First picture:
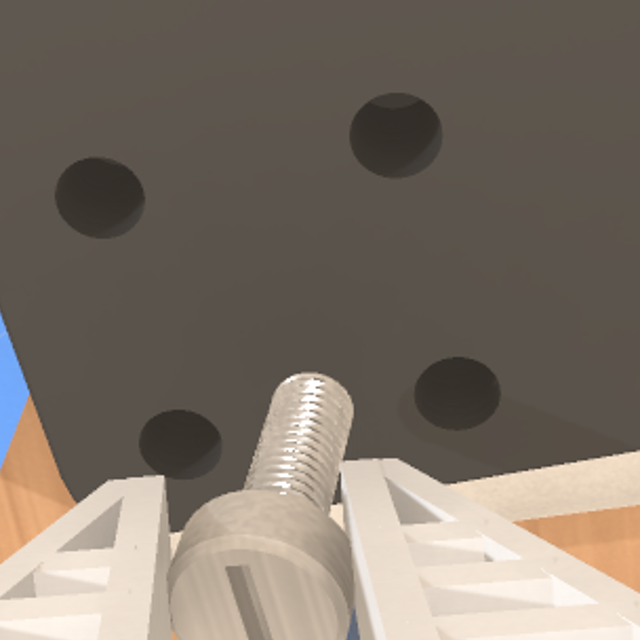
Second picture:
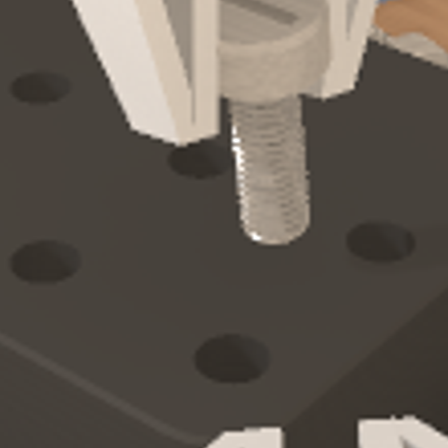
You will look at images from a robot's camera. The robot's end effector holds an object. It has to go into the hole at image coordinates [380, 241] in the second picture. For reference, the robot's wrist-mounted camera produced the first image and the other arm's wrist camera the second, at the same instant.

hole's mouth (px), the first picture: x=457, y=394
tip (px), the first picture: x=313, y=405
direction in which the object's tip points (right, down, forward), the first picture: [0.19, -0.49, 0.85]
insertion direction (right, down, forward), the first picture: [0.06, -0.47, 0.88]
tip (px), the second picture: x=276, y=222
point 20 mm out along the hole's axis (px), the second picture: x=389, y=99
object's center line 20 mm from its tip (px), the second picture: x=263, y=83
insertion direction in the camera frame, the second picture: [-0.03, 0.82, 0.57]
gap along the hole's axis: 7.1 mm
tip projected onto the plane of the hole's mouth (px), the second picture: x=275, y=272
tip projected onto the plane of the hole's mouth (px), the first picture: x=315, y=366

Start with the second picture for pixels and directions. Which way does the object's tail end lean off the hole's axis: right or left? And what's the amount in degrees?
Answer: 5° left

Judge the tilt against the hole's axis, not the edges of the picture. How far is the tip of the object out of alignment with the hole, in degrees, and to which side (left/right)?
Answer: 5 degrees, right

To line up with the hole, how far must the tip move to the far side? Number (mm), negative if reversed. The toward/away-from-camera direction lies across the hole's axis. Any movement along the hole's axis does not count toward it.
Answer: 7.0

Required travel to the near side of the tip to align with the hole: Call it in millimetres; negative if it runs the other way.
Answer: -7.0

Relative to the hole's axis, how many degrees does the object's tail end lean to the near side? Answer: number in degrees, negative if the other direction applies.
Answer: 6

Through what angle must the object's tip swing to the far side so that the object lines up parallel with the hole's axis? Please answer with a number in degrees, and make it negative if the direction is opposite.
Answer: -6
